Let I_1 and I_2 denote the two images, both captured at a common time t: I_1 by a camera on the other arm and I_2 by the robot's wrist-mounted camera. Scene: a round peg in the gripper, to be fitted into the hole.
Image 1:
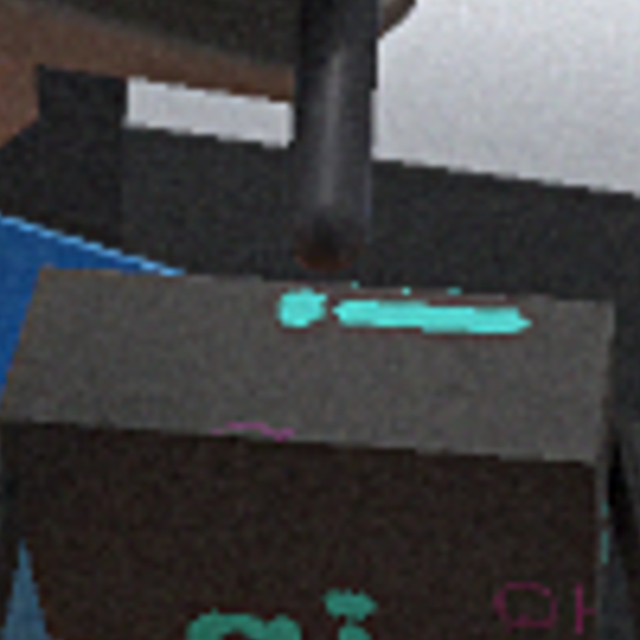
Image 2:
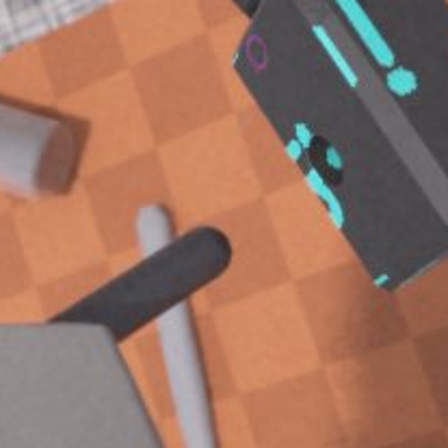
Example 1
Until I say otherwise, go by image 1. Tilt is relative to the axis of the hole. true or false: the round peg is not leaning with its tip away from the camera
false
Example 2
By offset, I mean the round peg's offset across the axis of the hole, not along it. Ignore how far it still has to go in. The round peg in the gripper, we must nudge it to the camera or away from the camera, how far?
To the camera, 2 mm.
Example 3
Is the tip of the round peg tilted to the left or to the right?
The tip is tilted to the right.
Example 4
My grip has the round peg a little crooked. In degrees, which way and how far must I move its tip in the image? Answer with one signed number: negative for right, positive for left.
7°
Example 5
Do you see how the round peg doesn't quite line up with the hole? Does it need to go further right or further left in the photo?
It needs to go further right.
